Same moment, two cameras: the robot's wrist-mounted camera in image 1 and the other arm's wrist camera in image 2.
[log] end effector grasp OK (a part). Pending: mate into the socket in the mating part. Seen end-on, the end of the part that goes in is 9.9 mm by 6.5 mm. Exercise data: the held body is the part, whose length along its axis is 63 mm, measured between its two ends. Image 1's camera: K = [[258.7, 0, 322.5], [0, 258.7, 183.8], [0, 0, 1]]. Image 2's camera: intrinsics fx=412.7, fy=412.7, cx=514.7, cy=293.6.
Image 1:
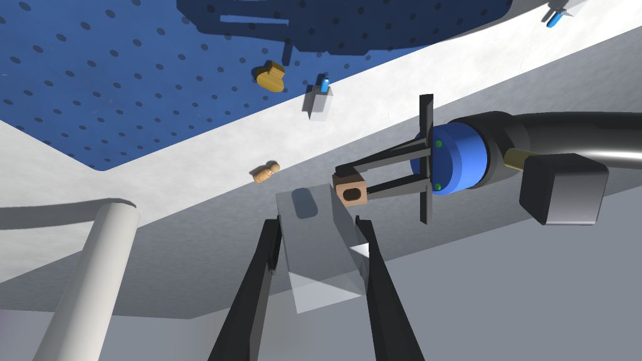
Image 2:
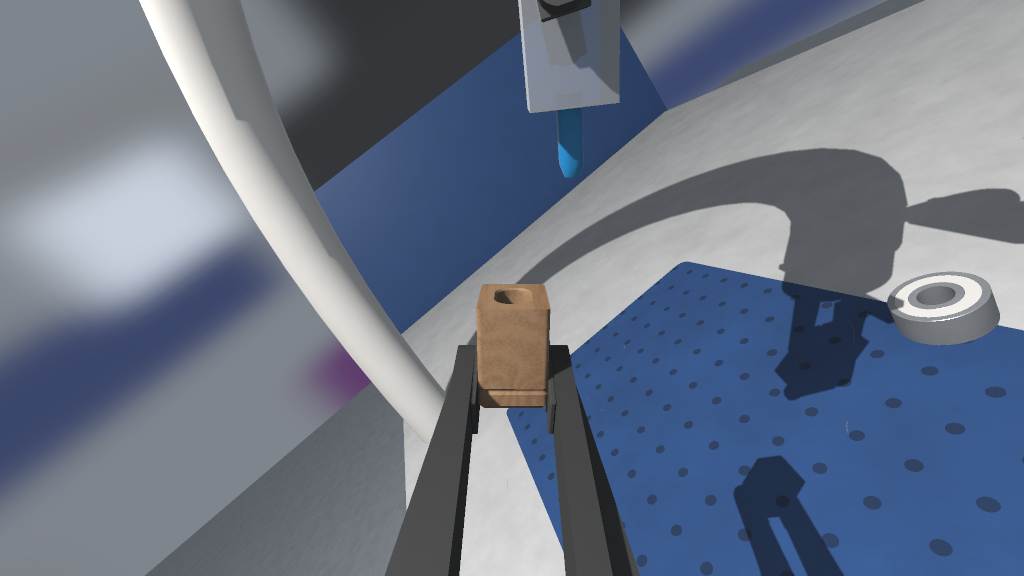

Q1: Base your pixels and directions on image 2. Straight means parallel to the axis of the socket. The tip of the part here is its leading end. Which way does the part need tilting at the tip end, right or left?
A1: Left
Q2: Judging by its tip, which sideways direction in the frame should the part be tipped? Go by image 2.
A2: Left
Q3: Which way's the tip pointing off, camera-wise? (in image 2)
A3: Away from the camera.
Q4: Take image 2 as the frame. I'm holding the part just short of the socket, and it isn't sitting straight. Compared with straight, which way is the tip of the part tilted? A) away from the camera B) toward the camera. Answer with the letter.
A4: A
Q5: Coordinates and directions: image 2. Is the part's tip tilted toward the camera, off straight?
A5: No.
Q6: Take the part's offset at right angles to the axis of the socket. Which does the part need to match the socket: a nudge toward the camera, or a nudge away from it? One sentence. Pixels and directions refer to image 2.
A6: It needs a nudge toward the camera.
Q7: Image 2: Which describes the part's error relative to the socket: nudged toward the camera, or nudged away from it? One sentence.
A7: It's nudged away from the camera.
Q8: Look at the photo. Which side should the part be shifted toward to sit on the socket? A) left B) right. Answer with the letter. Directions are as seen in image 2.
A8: A
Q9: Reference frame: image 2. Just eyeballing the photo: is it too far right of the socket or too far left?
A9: It's too far right.
